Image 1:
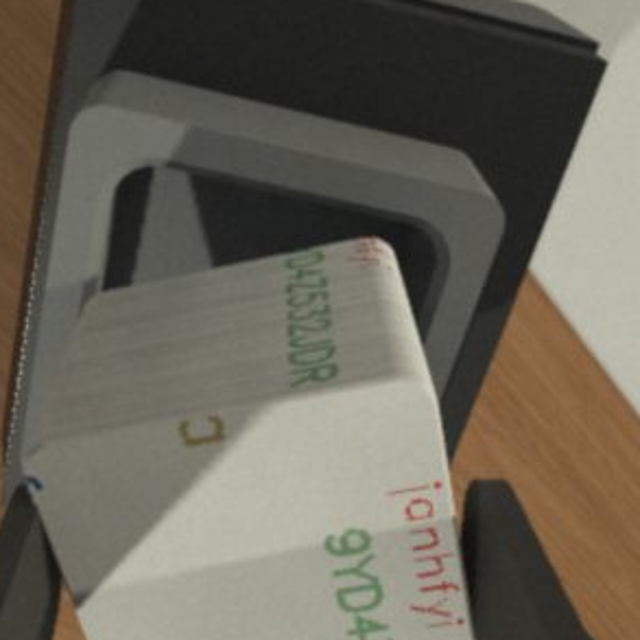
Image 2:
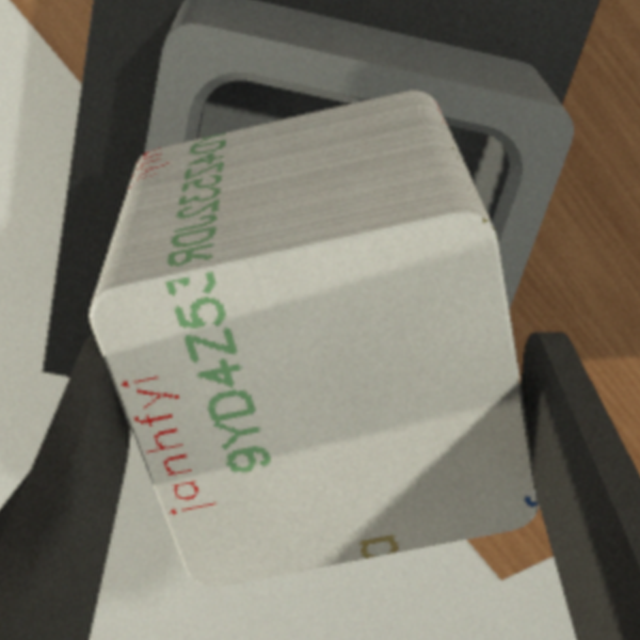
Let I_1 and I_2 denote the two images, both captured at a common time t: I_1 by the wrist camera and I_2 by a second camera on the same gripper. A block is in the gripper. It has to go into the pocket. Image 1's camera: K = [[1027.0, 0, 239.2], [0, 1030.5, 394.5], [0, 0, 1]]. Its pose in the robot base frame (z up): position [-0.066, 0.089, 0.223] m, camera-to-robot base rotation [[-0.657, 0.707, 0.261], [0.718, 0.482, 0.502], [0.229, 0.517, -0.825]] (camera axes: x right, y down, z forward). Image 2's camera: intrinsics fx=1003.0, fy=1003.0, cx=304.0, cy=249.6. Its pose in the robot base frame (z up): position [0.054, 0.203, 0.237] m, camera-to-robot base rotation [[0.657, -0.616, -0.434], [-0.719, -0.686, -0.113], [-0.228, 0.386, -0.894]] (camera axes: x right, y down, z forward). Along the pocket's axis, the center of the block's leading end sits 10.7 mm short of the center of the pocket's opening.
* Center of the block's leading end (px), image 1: [264, 402]
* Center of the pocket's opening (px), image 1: [247, 349]
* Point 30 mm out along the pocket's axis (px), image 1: [247, 437]
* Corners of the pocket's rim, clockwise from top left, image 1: [117, 160], [450, 236], [355, 507], [66, 450]
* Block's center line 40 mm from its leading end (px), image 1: [263, 543]
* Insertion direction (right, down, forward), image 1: [0.00, -0.48, 0.88]
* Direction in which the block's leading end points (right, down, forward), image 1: [0.03, -0.48, 0.88]
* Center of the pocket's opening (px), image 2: [329, 252]
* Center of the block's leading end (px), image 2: [314, 255]
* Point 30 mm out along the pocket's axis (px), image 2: [334, 336]
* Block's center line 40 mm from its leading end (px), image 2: [325, 386]
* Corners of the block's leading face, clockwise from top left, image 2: [128, 154], [434, 84], [481, 346], [211, 402]
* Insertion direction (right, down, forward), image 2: [-0.01, -0.45, 0.89]
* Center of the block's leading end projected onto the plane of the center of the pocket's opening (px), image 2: [313, 229]
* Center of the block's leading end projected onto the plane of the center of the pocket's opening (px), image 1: [263, 373]
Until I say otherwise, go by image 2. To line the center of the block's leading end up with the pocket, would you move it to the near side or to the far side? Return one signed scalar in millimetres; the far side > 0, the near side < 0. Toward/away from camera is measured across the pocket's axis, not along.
4.9
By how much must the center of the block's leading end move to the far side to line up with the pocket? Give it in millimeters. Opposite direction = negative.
4.9
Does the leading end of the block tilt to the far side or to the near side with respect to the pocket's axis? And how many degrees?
0°
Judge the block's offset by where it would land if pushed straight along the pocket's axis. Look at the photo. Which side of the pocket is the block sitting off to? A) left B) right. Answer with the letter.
A
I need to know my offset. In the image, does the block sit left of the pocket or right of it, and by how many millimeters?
Left of it, 2.7 mm
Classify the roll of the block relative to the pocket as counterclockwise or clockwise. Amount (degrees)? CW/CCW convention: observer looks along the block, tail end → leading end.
Counterclockwise, 26°
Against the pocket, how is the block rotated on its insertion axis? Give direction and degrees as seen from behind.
Anticlockwise 26°
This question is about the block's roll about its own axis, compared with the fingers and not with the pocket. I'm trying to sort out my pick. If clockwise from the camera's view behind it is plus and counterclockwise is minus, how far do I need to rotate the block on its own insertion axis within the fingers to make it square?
12°
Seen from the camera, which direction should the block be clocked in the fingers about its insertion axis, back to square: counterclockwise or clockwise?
clockwise
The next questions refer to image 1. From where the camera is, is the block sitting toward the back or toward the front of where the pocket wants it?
back
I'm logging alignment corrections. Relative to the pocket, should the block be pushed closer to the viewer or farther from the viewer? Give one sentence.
It should be pushed closer to the viewer.
